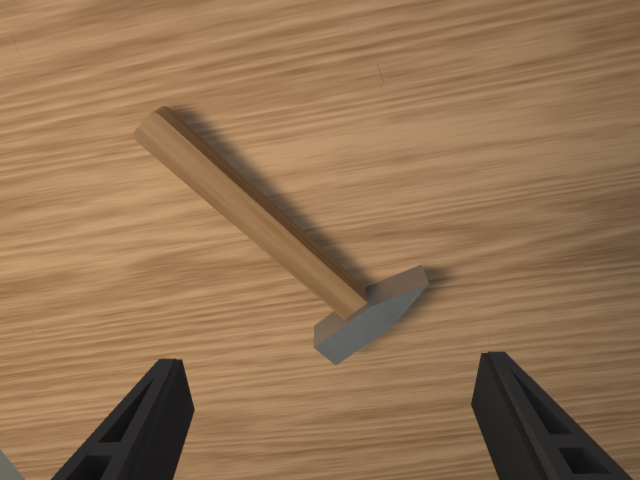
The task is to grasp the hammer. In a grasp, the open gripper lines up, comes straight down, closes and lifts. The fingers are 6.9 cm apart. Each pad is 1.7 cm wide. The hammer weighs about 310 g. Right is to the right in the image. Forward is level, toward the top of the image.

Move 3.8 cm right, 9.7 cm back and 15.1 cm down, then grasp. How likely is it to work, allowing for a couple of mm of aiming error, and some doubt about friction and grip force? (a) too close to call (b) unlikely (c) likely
a

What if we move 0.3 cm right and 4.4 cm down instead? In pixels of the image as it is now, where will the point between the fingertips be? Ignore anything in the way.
(337, 280)

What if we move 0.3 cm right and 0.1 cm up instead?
(342, 383)

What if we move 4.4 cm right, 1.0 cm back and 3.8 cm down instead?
(461, 315)

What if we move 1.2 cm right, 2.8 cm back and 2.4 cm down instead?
(367, 389)
